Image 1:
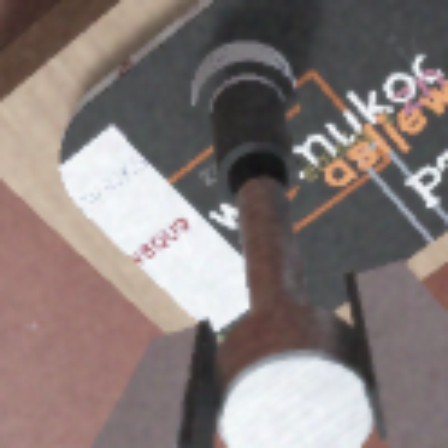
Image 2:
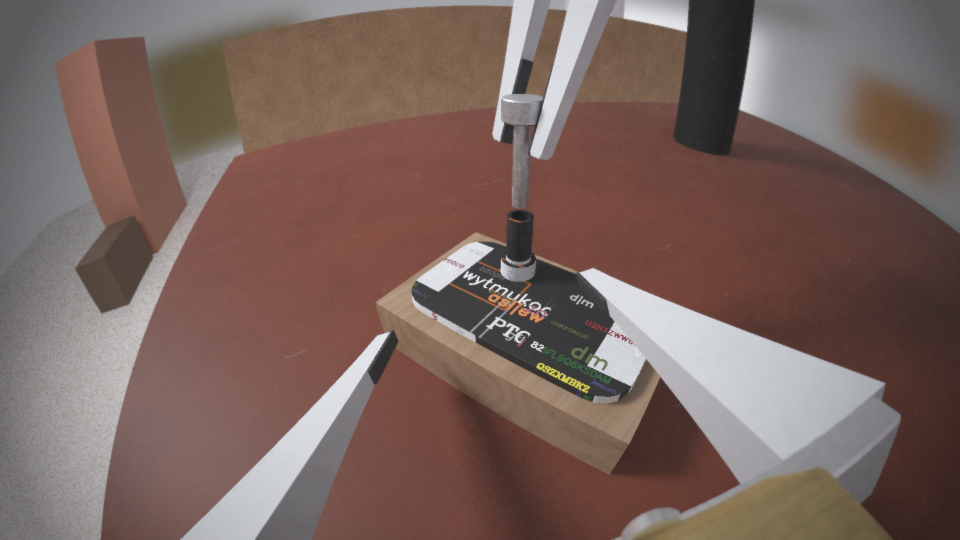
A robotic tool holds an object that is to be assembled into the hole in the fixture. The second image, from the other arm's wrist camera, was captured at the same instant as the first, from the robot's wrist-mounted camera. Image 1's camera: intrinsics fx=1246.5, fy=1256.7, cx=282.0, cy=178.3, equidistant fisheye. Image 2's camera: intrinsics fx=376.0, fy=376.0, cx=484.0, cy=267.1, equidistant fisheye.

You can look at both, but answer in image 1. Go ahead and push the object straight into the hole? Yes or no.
Yes. It's lined up and straight, so guide it straight in.

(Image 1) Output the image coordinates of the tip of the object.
(262, 200)

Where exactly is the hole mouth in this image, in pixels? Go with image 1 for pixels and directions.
(258, 178)

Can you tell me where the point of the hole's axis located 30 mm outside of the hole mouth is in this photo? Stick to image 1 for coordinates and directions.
(282, 325)

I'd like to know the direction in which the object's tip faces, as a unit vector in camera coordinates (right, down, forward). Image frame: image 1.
[-0.10, -0.48, 0.87]

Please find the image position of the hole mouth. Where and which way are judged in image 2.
(520, 215)

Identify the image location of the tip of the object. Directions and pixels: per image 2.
(520, 204)

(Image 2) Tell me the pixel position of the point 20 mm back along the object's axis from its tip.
(522, 152)

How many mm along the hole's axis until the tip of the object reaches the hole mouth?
4.7 mm

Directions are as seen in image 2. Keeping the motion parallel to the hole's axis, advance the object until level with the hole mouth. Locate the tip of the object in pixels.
(519, 215)

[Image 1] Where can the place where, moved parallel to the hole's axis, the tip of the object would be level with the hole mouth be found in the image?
(258, 180)
